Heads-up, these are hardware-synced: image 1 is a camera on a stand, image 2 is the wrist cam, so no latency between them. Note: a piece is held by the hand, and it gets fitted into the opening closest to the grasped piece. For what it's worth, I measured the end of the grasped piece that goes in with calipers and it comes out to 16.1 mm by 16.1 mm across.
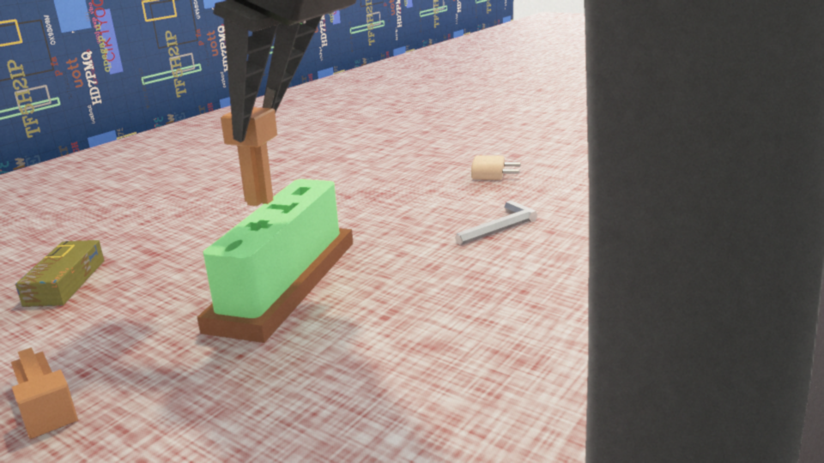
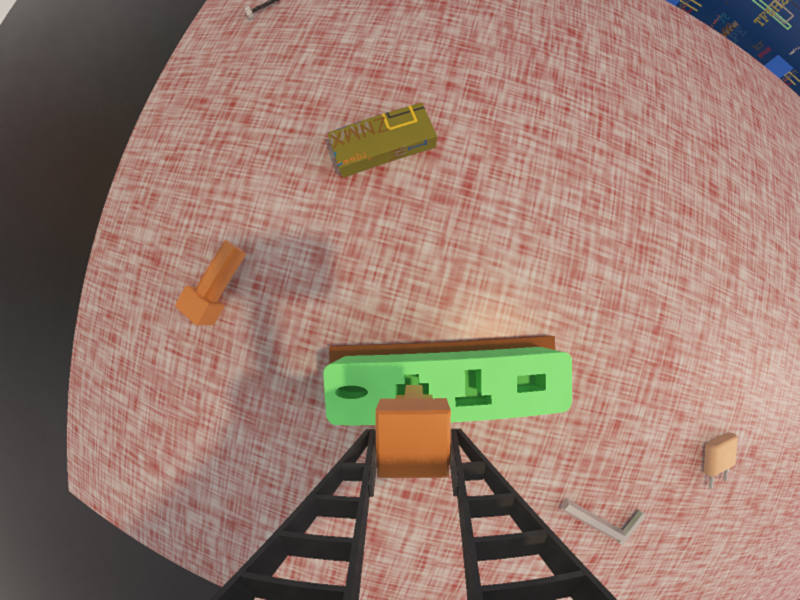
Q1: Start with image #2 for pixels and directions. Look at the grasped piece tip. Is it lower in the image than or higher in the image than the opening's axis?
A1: Lower
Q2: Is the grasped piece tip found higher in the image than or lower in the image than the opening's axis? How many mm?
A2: Lower, 2.2 mm
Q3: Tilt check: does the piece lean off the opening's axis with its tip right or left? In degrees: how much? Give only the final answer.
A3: Right, 0.1 degrees
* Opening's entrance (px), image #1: (258, 225)
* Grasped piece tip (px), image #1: (259, 200)
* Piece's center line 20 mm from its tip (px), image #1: (255, 170)
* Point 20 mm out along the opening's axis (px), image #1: (254, 195)
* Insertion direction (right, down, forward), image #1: [0.05, 0.91, 0.41]
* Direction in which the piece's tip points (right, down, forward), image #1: [0.03, 0.91, 0.42]
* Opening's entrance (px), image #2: (412, 390)
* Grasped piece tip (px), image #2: (414, 402)
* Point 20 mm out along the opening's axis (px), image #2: (411, 399)
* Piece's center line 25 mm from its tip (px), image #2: (413, 418)
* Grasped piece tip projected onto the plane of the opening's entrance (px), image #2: (414, 395)
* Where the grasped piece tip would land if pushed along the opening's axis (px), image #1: (262, 225)
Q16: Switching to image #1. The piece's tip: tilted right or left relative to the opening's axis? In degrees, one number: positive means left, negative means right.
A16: +1.1
